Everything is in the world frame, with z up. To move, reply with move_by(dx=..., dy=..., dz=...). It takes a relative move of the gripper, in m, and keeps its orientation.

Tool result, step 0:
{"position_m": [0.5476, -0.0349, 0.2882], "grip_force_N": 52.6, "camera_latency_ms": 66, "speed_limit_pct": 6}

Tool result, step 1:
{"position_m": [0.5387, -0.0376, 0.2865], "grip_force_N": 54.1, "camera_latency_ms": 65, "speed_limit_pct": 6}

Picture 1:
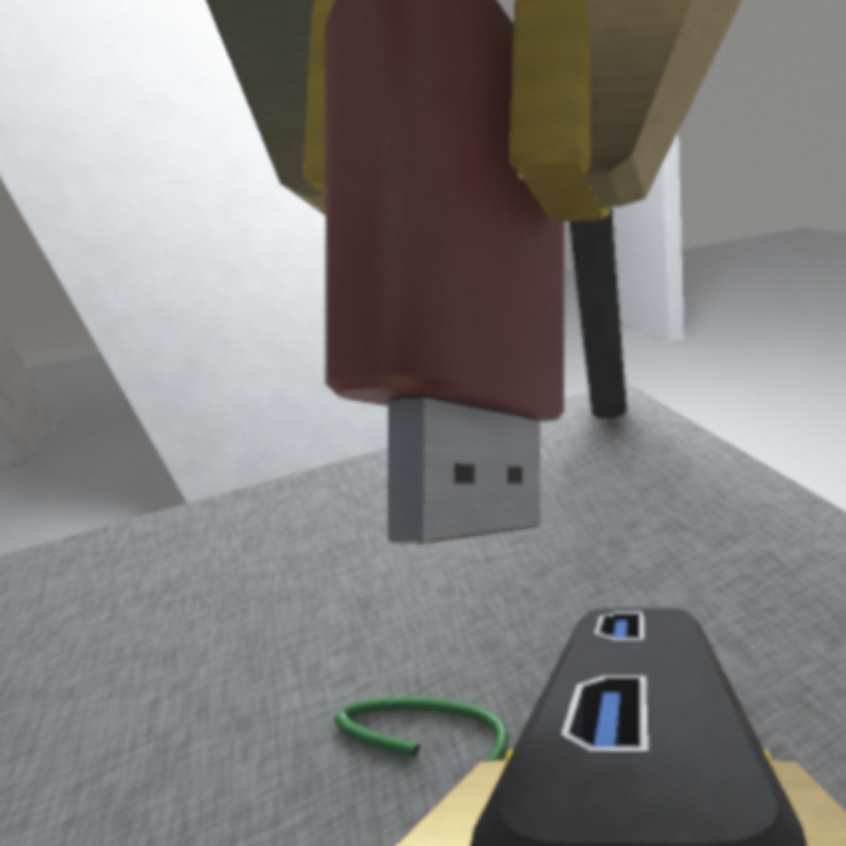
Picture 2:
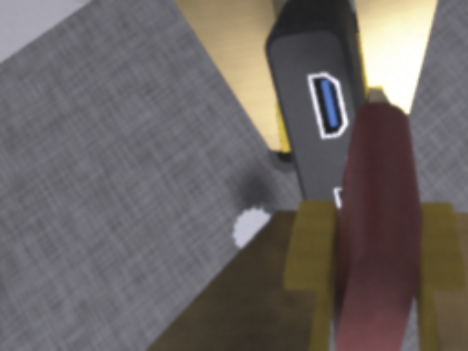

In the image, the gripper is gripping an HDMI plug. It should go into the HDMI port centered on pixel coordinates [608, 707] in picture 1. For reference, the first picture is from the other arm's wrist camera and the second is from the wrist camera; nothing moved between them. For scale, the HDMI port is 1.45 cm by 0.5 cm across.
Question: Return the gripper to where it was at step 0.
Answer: move_by(dx=0.0089, dy=0.0027, dz=0.0017)
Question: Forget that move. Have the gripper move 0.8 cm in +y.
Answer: move_by(dx=0.0000, dy=0.0080, dz=0.0000)
